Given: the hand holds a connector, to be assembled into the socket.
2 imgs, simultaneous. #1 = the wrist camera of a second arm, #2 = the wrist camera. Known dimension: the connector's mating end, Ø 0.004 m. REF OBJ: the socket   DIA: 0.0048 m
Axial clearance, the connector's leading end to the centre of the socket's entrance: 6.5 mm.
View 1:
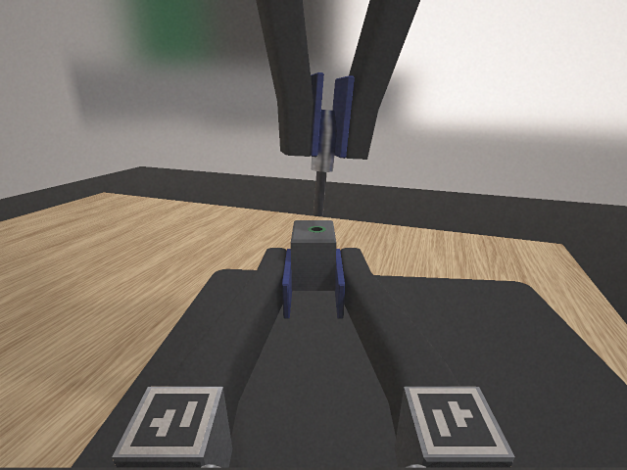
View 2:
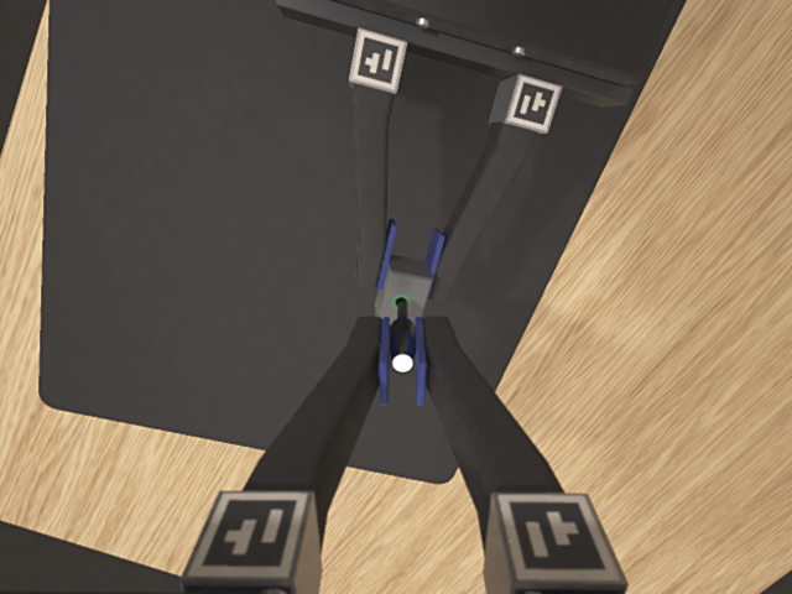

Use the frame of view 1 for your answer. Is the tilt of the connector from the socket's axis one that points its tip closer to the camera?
yes

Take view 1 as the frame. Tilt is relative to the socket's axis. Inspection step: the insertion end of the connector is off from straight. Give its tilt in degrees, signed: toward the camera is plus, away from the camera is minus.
3°

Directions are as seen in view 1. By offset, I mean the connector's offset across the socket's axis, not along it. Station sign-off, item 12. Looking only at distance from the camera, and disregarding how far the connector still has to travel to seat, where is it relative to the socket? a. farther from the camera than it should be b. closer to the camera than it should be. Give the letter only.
b

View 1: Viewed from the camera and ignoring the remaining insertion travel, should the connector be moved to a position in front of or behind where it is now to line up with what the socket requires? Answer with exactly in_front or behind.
behind

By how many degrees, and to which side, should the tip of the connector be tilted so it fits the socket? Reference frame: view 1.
4° to the right

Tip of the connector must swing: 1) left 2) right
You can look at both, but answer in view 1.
2
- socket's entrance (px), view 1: (316, 229)
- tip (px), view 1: (318, 215)
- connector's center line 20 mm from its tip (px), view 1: (322, 164)
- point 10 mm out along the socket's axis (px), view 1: (317, 205)
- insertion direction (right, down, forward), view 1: [0.00, 0.93, 0.37]
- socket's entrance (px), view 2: (401, 302)
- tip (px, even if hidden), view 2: (402, 305)
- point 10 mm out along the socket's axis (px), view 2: (403, 313)
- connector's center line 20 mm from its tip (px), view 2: (402, 331)
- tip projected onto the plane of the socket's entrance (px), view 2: (401, 298)
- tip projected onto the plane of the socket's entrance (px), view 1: (317, 230)
